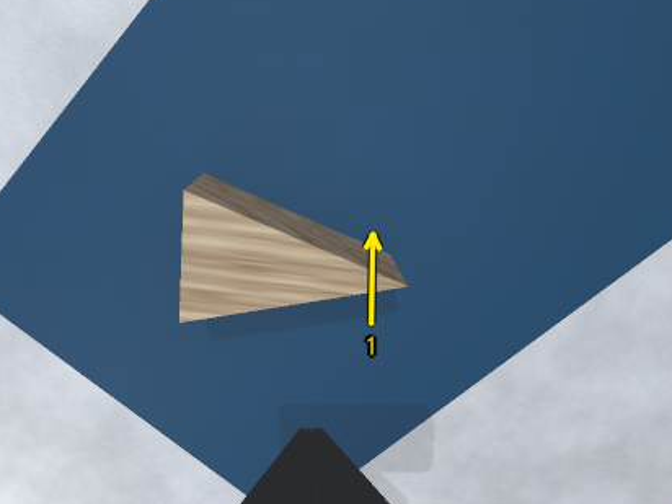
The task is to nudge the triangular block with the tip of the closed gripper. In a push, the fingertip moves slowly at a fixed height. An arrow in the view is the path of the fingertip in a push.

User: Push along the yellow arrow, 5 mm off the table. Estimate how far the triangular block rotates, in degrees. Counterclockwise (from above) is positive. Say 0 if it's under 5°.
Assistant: 29
